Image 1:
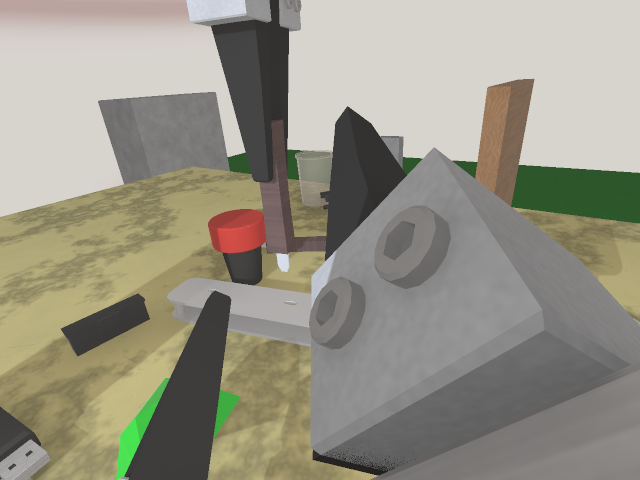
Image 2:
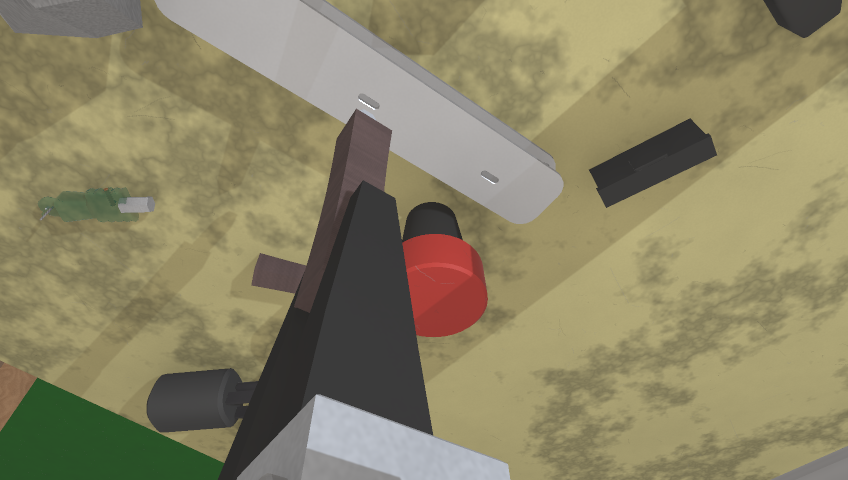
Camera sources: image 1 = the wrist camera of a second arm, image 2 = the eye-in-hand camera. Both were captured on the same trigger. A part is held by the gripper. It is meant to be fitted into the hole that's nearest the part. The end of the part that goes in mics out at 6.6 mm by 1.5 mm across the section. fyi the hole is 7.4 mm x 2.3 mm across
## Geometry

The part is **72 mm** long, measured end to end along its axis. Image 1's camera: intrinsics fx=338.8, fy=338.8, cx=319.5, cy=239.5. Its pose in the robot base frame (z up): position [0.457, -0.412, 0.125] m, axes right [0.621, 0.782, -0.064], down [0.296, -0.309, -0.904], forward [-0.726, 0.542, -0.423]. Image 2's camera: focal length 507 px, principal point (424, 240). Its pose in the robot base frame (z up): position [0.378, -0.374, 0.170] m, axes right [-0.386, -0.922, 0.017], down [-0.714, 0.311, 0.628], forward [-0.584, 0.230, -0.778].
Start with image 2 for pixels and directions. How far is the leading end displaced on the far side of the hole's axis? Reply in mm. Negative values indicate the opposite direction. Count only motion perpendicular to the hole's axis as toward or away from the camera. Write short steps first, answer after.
Image 2: leading end at (367, 113), hole at (368, 101)
Image 1: leading end at (284, 271), hole at (290, 302)
Let g be the gap along the axis, d the offset away from image 2's camera, and s the offset to the right in image 2
s ≈ 0.2 mm
In image 2 it looks 3.0 mm out along the axis: 0.41 g + 0.91 d = 3.0
In image 1 it looks 15.9 mm out along the axis: 0.82 g + 0.57 d + 0.05 s = 15.9
Solving: g = 24.9 mm, d = -7.9 mm
=> -7.9
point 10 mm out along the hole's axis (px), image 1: (288, 287)
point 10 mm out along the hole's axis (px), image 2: (366, 115)
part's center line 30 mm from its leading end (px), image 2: (358, 170)
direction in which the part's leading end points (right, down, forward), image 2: [-0.01, -0.63, 0.78]
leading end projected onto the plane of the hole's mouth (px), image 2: (373, 78)
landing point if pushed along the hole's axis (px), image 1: (289, 311)
